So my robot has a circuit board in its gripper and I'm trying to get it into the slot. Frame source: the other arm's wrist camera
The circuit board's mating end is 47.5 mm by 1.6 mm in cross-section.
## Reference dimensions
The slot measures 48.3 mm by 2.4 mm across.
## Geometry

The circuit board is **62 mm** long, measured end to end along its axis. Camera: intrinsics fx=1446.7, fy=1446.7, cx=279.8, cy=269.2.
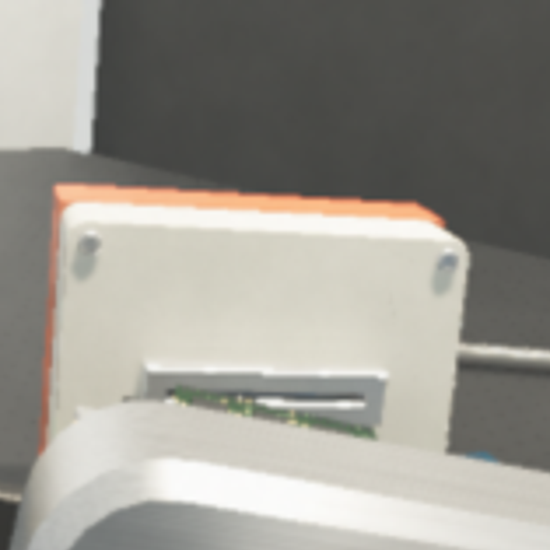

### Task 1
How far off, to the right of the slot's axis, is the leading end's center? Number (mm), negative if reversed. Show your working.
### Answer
Leading end at (275, 409), slot at (267, 397)
Gap along the axis ≈ 9.8 mm
Pushed straight in, it lands at (267, 396)
Its miss has a component of 0.1 px right
Scale that way ≈ 4.1 px/mm
Offset = 0.1 / 4.1 = 0.0 mm
=> 0.0

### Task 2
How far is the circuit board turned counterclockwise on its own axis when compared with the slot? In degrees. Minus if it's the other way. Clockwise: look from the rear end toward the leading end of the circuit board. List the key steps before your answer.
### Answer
Across its leading end, its midline runs from (177, 386) to (371, 431)
Matched to the slot, that would run from (175, 401) to (374, 417)
So it's rolled about 9° clockwise
=> -9

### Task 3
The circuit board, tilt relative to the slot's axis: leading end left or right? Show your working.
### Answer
Leading end at (275, 409)
10 mm back along its center line: (276, 422)
If it were straight, that would be at (284, 422)
The difference has a component of 7.8 px left
At about 4.33 px/mm, that's 7.8 / 4.33 = 1.8 mm
Its rear end leans asin(1.8 / 10) = 10° that way, so its leading end points right
=> Right
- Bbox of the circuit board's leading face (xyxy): [177, 383, 372, 434]
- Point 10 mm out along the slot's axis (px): (275, 410)
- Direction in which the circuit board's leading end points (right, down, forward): [-0.02, -0.21, 0.98]
